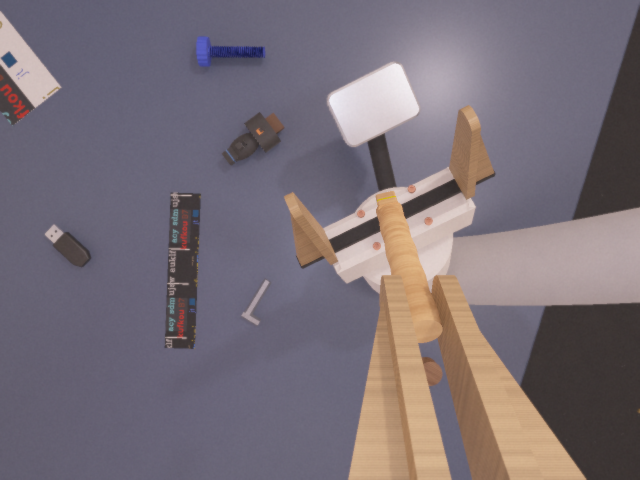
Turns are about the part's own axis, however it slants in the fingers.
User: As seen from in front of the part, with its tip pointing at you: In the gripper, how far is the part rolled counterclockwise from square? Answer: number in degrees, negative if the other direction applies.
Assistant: -14
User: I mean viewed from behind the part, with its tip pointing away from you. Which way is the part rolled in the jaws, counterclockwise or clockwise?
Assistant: Counterclockwise
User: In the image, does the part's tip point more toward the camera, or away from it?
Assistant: Away
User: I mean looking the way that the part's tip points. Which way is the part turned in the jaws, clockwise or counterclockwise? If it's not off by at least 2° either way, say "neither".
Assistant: Counterclockwise
